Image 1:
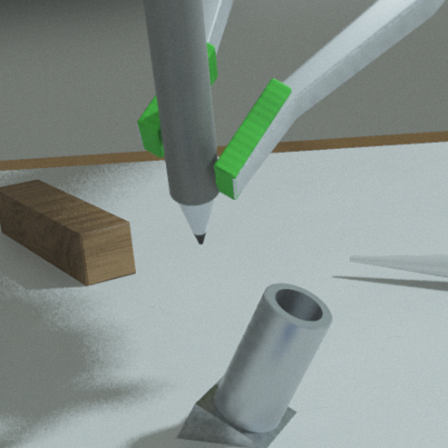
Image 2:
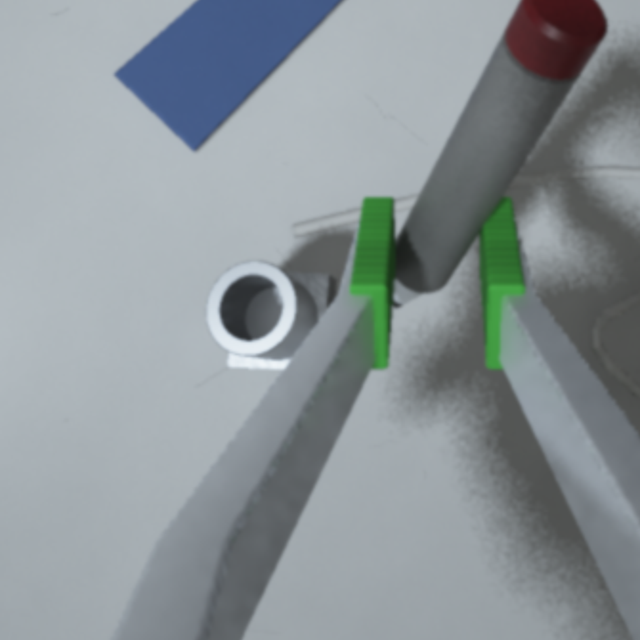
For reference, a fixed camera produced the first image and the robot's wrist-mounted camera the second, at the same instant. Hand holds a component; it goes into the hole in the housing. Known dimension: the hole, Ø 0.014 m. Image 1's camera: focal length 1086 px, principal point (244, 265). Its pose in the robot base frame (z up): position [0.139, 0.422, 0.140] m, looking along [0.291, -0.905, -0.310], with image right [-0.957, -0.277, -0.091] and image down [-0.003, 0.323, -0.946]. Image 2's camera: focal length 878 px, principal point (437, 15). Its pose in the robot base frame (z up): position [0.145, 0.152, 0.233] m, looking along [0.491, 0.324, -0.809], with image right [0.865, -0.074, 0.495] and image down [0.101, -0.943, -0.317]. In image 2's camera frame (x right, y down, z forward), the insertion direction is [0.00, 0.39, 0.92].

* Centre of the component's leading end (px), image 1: (201, 243)
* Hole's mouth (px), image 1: (299, 304)
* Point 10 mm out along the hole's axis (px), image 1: (313, 275)
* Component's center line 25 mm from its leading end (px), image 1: (192, 170)
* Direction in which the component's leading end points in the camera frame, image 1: [0.06, 0.73, 0.69]
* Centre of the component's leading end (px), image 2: (395, 305)
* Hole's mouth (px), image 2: (251, 307)
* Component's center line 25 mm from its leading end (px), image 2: (429, 247)
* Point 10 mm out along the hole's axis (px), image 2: (241, 303)
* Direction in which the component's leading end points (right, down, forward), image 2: [-0.30, 0.68, 0.67]
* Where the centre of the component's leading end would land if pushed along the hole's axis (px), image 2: (396, 306)
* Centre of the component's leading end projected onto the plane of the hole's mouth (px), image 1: (199, 247)
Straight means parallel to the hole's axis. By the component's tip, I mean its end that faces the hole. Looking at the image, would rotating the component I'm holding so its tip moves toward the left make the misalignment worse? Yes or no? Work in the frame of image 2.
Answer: Yes
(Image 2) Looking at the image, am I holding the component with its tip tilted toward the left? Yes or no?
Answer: Yes
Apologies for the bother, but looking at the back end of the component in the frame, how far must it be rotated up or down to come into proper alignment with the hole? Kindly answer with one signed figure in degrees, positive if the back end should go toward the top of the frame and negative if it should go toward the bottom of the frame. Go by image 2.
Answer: -22°
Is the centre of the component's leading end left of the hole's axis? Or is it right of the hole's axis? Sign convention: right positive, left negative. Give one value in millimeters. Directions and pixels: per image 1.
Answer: -31.1
